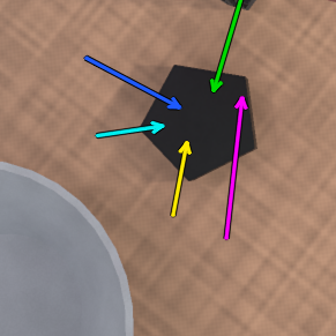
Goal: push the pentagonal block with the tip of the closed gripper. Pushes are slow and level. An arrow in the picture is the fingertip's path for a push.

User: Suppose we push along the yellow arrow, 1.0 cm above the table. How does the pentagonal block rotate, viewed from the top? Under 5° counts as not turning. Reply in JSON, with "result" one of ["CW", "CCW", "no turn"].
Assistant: {"result": "no turn"}
